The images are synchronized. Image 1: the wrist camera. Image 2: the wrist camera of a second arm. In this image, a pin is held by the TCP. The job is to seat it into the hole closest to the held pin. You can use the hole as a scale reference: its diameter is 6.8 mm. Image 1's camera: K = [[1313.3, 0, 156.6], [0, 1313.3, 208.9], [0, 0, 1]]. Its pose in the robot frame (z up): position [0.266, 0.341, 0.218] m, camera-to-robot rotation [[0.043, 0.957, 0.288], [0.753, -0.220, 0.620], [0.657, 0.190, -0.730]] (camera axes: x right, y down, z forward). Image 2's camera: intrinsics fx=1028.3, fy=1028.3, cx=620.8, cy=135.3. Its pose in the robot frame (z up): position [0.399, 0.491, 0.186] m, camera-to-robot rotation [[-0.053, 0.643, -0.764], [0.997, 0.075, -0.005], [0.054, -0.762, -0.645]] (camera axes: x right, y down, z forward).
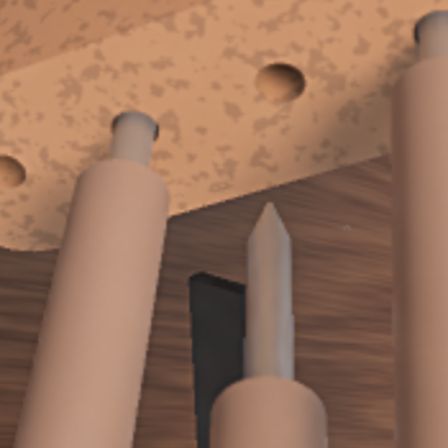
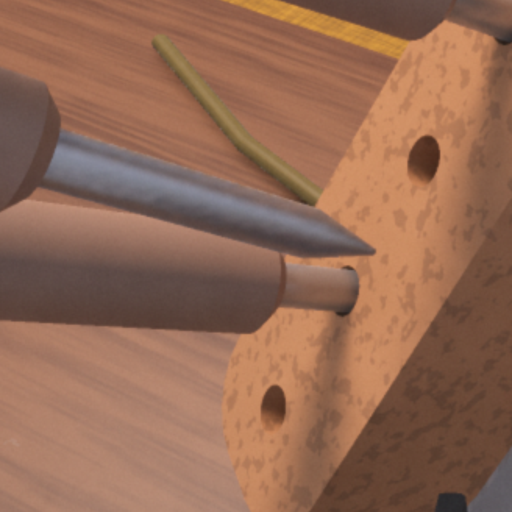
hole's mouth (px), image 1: [280, 83]
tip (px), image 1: [269, 204]
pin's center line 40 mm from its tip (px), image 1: [268, 421]
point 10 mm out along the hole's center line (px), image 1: [276, 132]
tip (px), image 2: [374, 252]
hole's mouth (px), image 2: [423, 160]
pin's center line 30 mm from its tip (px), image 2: [117, 177]
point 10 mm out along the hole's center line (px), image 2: [356, 146]
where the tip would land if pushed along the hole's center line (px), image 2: [437, 260]
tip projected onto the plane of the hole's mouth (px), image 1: [273, 158]
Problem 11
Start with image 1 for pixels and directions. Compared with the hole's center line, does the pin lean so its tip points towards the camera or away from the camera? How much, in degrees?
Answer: away, 7°
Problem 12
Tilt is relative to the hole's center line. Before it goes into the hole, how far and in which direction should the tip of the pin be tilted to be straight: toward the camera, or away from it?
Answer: 7° toward the camera
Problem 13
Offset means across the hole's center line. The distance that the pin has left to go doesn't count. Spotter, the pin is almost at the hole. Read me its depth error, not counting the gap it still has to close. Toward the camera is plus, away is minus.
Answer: -13.7 mm
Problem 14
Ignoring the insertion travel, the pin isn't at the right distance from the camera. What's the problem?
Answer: It's too far from the camera.
